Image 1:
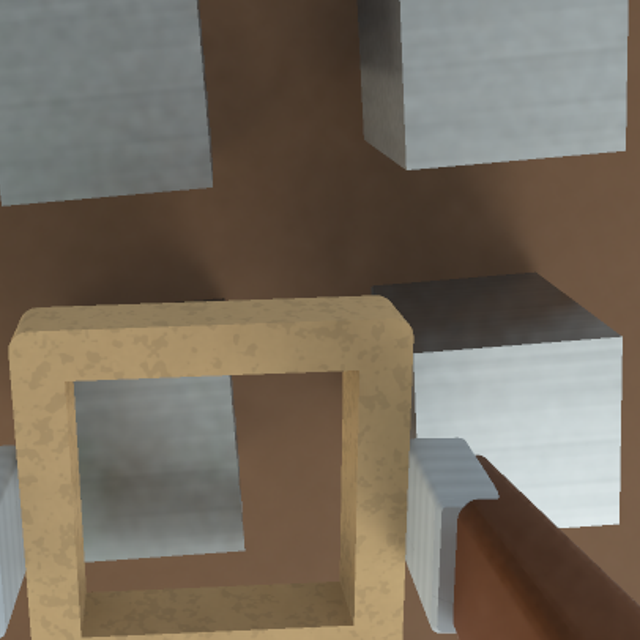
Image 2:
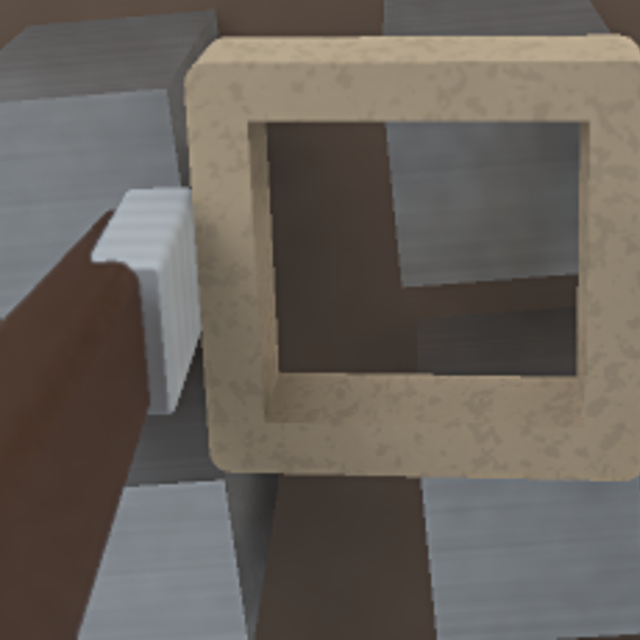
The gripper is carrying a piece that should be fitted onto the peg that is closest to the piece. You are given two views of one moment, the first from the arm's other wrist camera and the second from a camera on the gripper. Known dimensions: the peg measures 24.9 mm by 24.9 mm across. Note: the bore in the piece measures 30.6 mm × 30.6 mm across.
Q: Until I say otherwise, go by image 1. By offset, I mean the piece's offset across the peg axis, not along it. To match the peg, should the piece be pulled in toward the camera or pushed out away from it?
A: Pushed out
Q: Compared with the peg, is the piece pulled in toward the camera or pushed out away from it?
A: Pulled in
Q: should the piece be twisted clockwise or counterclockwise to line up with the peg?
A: counterclockwise
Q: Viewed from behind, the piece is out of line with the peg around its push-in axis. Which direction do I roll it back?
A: Counterclockwise
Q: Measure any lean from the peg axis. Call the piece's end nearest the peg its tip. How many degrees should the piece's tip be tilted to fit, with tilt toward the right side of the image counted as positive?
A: 3°
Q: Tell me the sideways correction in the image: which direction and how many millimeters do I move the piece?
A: Left, 9 mm
